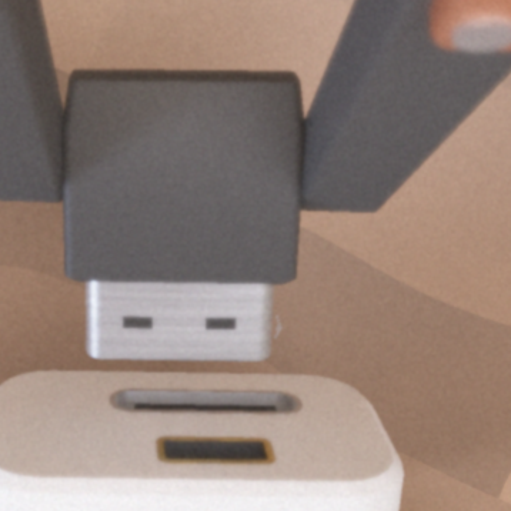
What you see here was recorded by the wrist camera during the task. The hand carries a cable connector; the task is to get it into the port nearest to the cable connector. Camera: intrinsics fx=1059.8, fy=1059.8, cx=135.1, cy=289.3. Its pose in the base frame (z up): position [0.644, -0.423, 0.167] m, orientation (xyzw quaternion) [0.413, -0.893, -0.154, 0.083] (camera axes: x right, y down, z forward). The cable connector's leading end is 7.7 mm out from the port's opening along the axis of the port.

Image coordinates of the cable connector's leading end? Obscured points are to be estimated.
(178, 352)

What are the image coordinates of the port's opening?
(205, 401)

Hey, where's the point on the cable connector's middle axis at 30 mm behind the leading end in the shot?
(182, 124)

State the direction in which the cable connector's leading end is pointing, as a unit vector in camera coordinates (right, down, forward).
[0.00, 0.92, 0.38]

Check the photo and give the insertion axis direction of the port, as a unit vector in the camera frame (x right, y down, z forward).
[-0.03, 0.94, 0.34]

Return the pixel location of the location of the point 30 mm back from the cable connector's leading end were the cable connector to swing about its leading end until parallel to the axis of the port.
(188, 122)

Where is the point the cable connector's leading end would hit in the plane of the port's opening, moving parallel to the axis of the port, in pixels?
(175, 405)

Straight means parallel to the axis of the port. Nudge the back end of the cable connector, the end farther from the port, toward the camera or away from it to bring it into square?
Away from it

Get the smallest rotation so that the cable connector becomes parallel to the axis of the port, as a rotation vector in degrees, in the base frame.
[1, 2, -1]

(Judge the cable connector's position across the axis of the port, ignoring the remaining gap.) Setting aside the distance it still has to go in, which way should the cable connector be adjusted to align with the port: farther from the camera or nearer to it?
Farther

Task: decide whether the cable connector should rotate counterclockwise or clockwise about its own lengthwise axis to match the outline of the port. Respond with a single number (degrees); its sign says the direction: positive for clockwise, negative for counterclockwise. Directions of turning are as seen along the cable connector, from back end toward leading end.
-3

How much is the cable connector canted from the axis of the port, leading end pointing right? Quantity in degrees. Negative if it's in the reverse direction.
1

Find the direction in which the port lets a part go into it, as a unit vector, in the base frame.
[-0.75, 0.67, 0.00]
